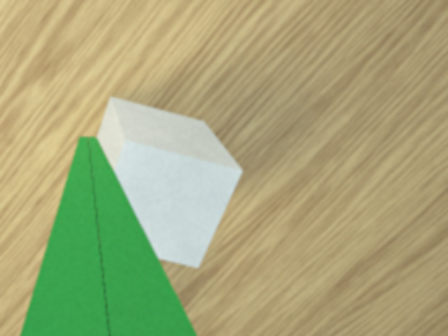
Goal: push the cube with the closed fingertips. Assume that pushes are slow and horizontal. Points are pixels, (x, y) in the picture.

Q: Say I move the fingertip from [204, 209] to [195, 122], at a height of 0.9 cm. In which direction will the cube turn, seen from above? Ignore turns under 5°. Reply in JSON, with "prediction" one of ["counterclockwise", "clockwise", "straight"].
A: {"prediction": "counterclockwise"}
